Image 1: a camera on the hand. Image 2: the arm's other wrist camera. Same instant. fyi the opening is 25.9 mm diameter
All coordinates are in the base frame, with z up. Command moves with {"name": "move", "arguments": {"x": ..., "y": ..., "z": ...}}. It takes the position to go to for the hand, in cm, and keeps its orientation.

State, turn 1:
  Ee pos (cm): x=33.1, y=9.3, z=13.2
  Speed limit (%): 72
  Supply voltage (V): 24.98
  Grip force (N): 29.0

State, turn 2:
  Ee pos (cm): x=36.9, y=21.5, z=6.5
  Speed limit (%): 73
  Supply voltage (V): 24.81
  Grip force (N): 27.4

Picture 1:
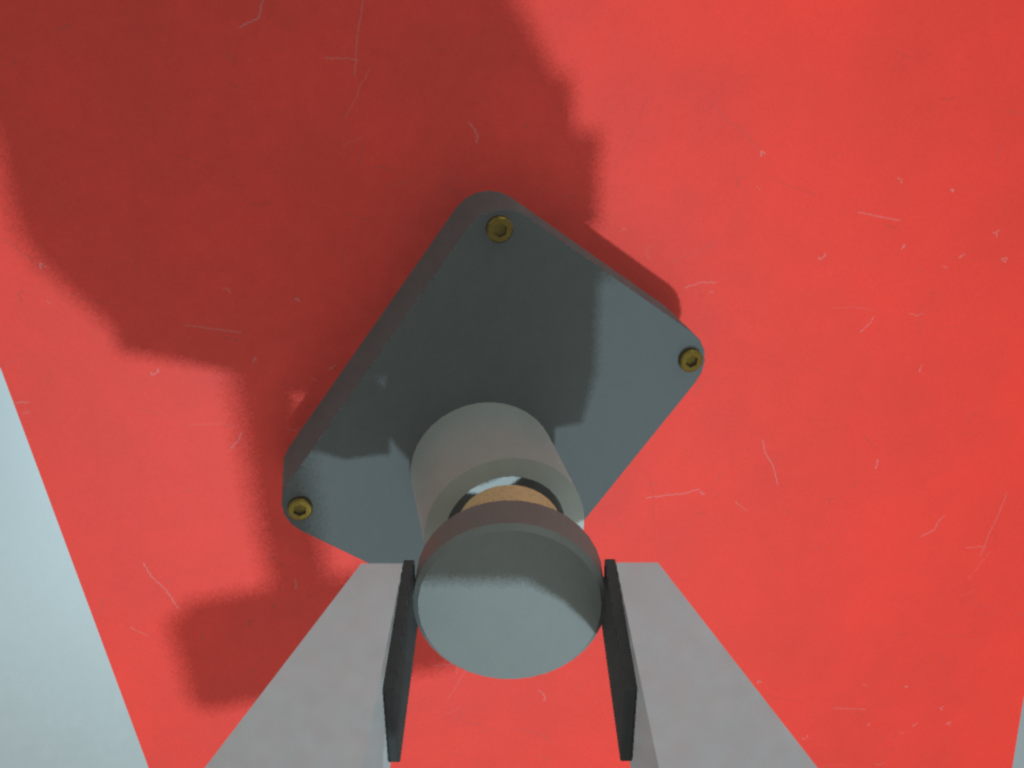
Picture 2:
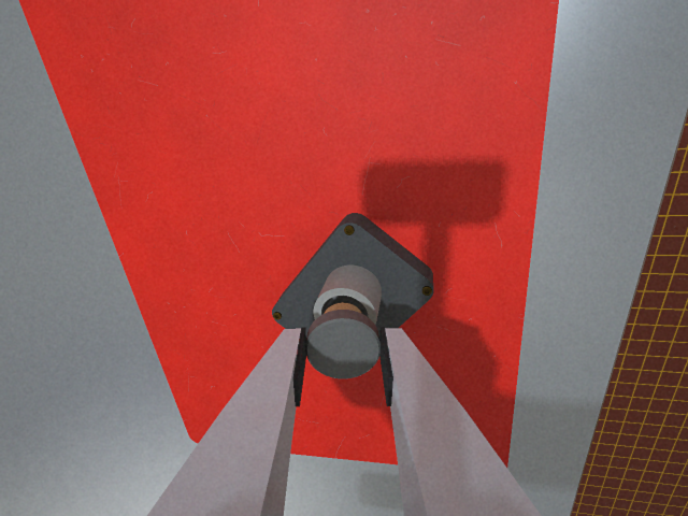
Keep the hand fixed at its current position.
{"name": "move", "arguments": {"x": 36.9, "y": 21.5, "z": 6.5}}
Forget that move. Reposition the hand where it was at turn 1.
{"name": "move", "arguments": {"x": 33.1, "y": 9.3, "z": 13.2}}
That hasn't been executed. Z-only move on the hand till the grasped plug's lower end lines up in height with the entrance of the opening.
{"name": "move", "arguments": {"x": 36.9, "y": 21.5, "z": 6.3}}
